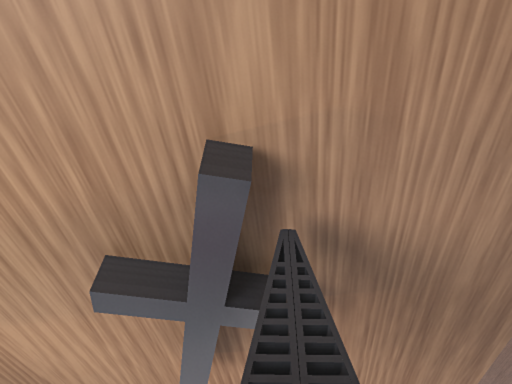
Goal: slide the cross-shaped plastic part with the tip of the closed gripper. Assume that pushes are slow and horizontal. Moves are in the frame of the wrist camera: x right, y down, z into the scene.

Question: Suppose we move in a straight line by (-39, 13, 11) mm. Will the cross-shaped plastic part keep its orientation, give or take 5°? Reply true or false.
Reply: false
